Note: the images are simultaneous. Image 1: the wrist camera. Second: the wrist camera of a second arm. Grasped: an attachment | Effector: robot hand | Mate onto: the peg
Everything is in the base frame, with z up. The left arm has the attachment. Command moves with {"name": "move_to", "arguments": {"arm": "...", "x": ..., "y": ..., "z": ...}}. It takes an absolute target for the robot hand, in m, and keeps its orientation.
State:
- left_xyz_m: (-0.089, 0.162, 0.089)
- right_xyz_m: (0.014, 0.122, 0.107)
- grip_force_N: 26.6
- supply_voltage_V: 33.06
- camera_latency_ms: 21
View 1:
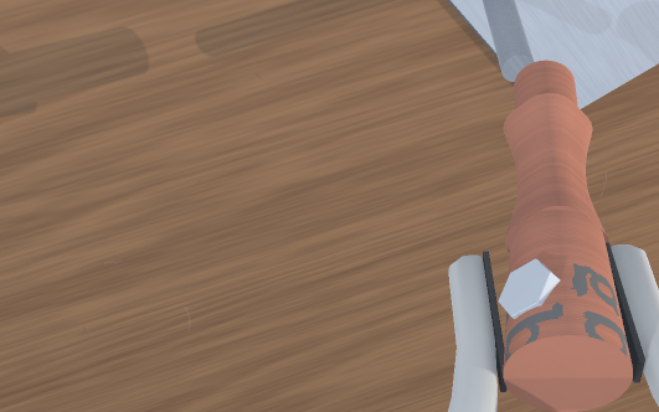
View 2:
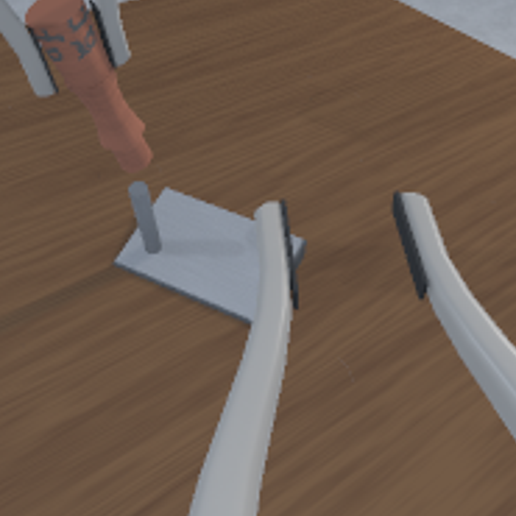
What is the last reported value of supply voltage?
33.06 V
